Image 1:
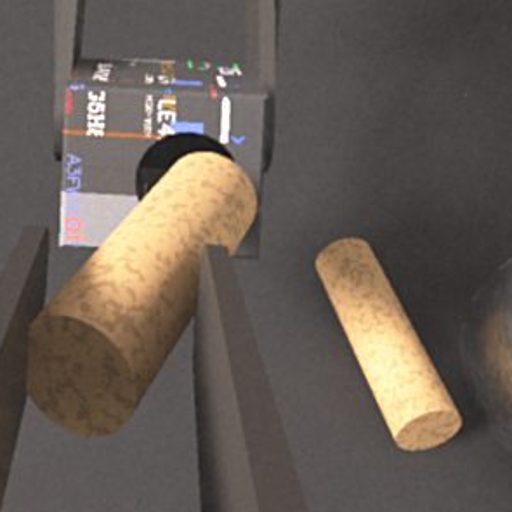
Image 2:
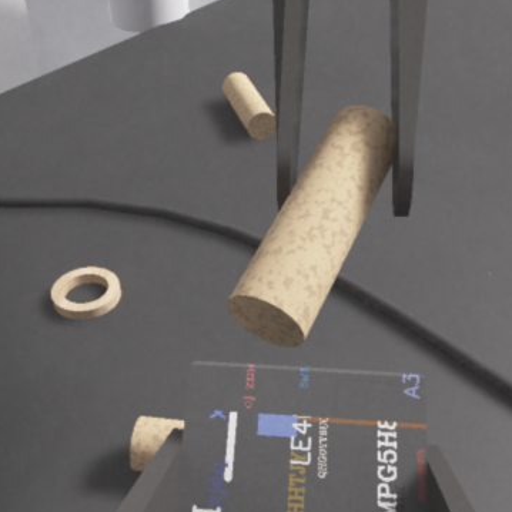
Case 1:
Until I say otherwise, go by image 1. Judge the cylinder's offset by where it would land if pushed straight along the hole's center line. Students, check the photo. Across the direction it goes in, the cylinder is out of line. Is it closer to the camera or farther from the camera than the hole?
Closer

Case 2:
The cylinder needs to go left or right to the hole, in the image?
Left

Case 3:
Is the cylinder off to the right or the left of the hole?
It's off to the right.

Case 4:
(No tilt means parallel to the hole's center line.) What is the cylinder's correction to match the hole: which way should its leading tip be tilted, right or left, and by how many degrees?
Left, 23 degrees

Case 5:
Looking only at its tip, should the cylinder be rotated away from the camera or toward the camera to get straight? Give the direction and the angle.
Away from the camera, 5°

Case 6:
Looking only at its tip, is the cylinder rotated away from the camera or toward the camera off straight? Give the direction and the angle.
Toward the camera, 5°
